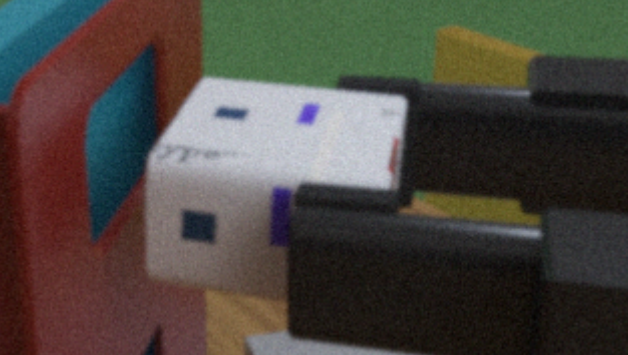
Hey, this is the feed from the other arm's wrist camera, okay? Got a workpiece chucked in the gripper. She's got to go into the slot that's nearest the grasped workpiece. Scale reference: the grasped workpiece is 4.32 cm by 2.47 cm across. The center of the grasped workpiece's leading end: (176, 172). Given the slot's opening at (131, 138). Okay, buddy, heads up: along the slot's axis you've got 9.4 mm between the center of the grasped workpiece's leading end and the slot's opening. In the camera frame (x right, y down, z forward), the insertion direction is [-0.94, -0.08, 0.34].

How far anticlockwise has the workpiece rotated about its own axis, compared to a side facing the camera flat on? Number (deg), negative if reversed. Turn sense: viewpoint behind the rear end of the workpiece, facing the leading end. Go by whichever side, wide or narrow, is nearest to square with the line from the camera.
26
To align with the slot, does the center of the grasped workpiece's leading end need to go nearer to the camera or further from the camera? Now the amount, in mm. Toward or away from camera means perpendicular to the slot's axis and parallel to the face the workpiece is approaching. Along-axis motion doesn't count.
1.1 mm further
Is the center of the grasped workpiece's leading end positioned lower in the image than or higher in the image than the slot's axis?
lower
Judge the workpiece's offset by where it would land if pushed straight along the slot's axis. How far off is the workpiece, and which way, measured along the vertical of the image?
5.5 mm toward the bottom
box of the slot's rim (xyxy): [87, 34, 165, 258]
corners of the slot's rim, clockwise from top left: (162, 34), (165, 155), (96, 258), (87, 117)
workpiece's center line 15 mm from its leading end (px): (257, 183)
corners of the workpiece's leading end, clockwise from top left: (204, 75), (201, 181), (143, 284), (143, 161)
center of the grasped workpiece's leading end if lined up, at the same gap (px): (180, 143)
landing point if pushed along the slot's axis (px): (127, 168)
